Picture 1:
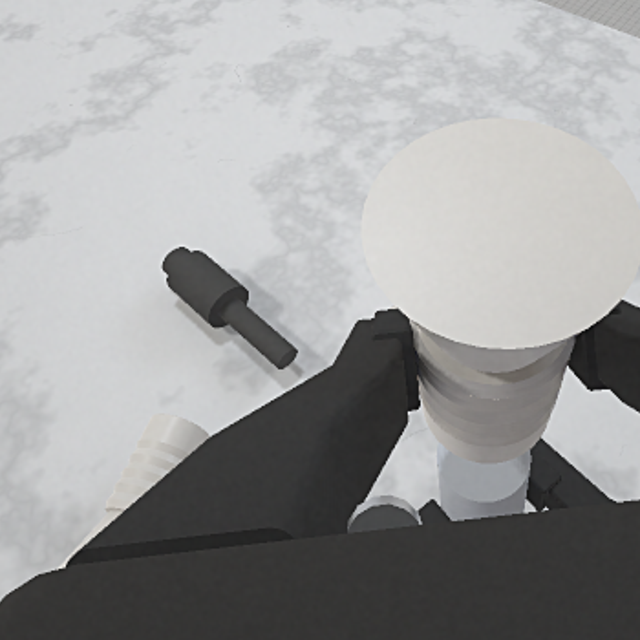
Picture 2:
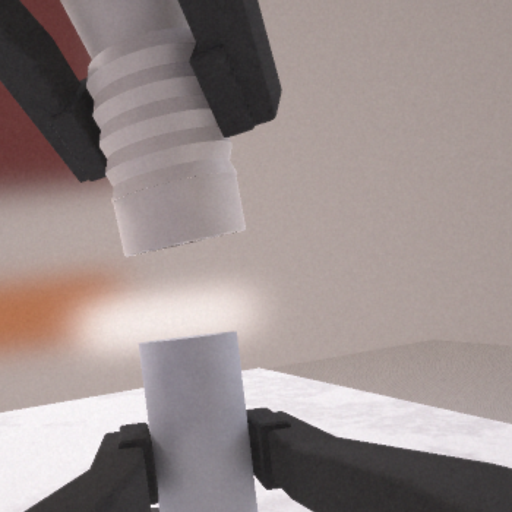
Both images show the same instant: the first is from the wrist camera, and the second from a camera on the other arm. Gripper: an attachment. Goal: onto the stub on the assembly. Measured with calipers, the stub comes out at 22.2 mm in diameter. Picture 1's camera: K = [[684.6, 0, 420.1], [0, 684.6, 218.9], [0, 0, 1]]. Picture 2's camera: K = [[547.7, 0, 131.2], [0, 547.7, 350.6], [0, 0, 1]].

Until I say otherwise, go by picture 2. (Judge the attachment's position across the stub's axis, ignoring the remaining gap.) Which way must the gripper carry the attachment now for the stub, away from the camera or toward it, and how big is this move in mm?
Toward the camera, 2.2 mm.

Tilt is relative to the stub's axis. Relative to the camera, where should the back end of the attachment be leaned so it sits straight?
Away from the camera

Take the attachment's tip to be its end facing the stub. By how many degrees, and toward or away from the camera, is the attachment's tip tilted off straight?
8 degrees, away from the camera.

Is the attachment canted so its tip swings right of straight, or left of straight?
Right

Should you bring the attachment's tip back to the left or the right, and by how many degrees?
The left, 5°
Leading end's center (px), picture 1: [486, 398]
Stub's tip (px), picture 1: [483, 455]
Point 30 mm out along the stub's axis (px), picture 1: [485, 389]
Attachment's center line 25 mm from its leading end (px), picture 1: [489, 349]
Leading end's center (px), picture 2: [184, 243]
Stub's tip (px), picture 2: [187, 337]
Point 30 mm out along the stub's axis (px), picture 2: [171, 204]
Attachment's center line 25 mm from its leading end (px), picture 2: [162, 131]
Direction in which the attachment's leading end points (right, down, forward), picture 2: [0.21, 0.96, 0.16]
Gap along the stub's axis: 21.2 mm
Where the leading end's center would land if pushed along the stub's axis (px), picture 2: [195, 335]
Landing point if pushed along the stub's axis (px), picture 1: [484, 443]
